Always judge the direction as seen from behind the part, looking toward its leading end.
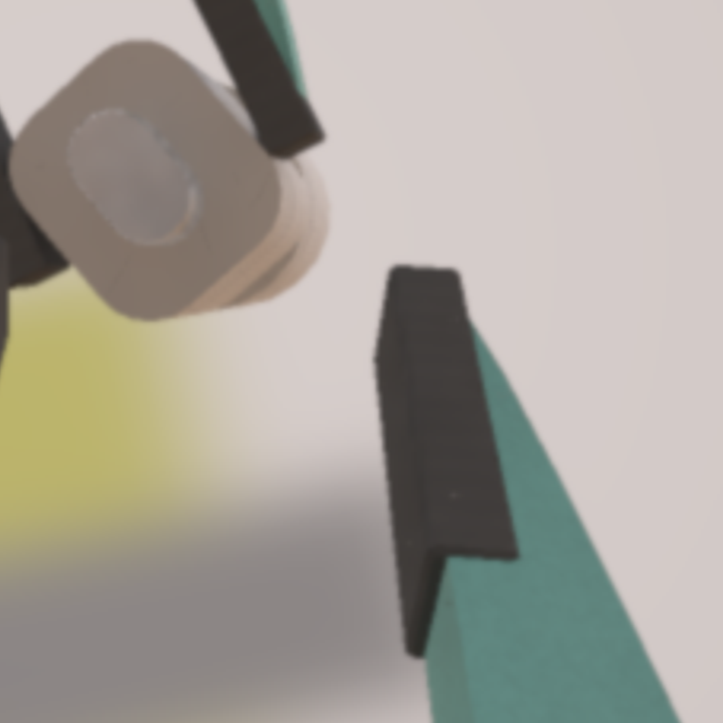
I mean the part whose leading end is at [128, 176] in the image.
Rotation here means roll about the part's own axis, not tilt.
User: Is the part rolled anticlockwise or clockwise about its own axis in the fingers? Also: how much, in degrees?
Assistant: Clockwise, 15.2°
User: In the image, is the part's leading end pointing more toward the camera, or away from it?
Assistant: Toward
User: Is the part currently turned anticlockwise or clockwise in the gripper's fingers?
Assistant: Clockwise
